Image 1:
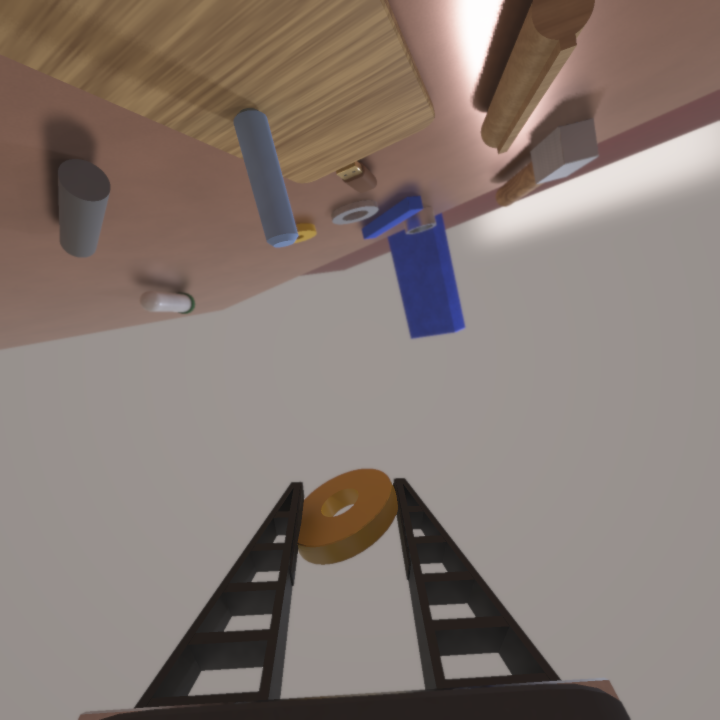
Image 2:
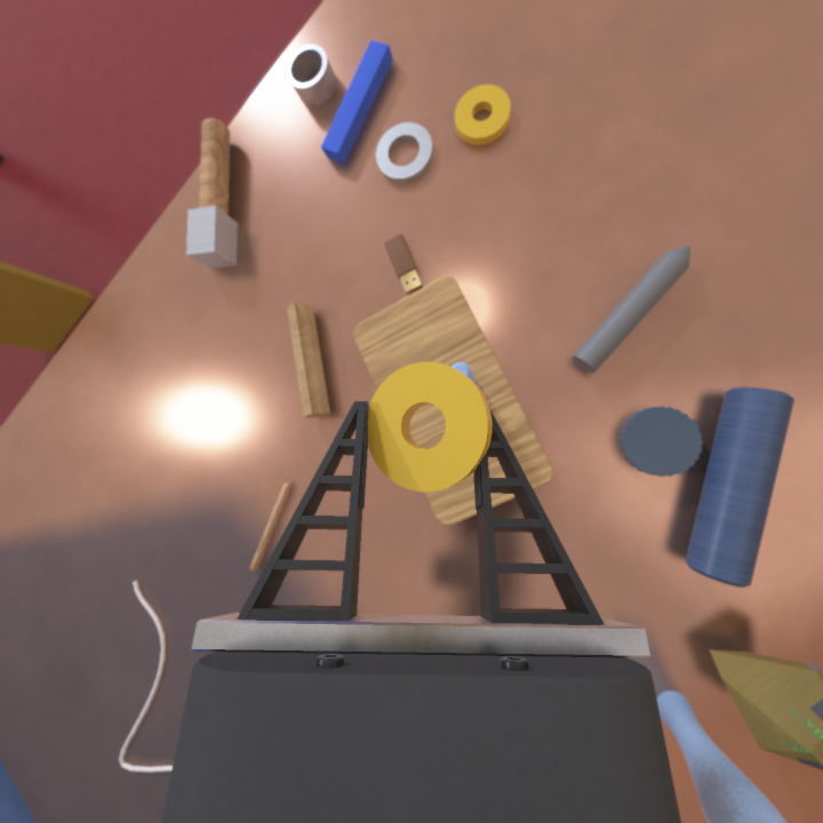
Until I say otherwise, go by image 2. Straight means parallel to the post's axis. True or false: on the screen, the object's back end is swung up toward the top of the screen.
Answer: True
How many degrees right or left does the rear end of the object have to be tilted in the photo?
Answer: 9° right.
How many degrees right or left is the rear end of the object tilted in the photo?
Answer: 9° left.
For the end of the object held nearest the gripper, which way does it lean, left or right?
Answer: left
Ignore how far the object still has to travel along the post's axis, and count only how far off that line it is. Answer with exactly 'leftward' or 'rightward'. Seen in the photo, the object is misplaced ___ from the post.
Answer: rightward
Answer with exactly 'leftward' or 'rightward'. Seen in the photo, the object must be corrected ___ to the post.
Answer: leftward
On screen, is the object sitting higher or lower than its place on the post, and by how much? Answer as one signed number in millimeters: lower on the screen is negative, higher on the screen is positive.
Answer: -29.7 mm
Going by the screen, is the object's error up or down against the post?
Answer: The error is down on the screen.
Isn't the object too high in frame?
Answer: No
